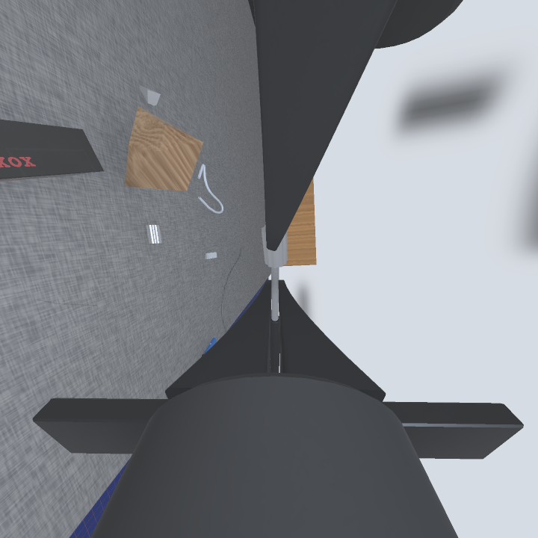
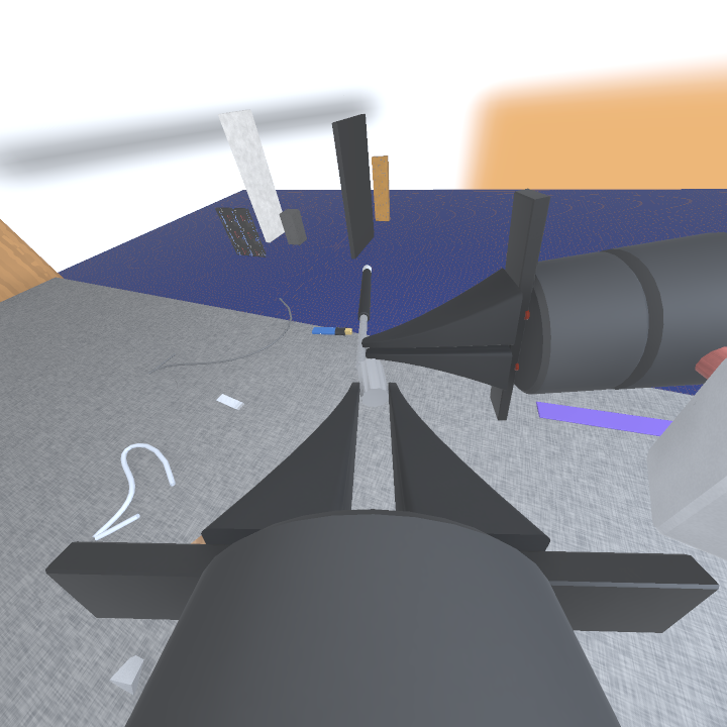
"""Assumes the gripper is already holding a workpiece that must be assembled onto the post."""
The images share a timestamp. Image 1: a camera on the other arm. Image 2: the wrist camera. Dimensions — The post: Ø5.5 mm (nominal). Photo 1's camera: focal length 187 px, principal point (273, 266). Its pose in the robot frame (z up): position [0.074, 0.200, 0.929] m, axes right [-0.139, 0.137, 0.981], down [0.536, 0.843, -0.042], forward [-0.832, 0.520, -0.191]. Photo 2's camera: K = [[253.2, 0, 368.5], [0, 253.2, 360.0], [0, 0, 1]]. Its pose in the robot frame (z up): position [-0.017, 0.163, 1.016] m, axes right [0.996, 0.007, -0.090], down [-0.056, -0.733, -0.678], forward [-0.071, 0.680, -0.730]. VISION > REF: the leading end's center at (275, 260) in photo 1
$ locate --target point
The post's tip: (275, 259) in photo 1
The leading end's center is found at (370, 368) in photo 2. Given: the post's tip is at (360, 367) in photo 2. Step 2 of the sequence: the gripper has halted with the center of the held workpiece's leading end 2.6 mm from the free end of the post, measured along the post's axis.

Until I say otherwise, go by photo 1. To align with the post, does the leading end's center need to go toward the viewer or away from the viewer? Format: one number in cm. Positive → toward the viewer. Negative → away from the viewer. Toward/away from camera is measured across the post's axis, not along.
-0.60
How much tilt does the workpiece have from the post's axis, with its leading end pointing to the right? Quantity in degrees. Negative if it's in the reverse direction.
+2.9
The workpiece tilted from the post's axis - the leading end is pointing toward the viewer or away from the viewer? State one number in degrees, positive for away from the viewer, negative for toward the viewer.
+7.2
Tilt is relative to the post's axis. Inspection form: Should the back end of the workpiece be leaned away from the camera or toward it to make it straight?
The back end should be leaned 7.2° away from the camera.
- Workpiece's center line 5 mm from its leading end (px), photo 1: (275, 254)
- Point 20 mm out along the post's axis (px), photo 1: (275, 231)
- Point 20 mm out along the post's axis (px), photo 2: (358, 392)
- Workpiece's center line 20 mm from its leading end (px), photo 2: (374, 394)
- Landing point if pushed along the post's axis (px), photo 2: (370, 365)
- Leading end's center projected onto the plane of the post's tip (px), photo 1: (275, 264)
